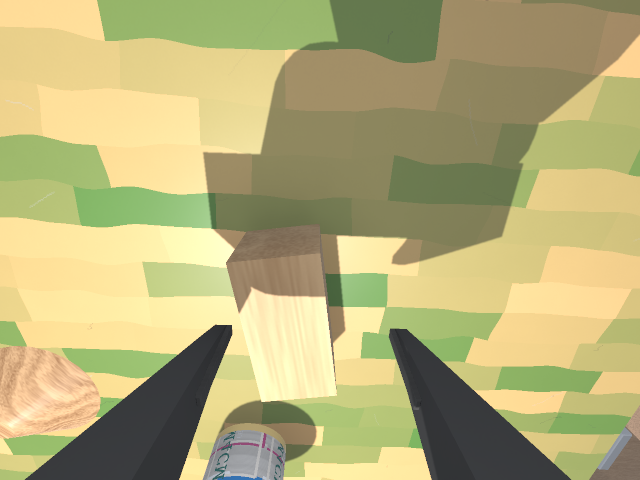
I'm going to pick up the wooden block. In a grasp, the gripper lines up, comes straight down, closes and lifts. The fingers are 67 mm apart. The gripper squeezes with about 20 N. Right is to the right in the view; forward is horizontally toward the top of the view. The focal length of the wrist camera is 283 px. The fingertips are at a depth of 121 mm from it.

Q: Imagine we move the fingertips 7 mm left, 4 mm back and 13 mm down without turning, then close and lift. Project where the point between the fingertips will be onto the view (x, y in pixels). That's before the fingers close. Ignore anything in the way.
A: (297, 319)

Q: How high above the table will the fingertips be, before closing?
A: 28 mm

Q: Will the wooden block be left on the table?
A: No

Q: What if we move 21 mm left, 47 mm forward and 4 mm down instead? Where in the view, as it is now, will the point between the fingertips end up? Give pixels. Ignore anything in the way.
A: (253, 222)

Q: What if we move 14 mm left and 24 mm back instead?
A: (280, 373)
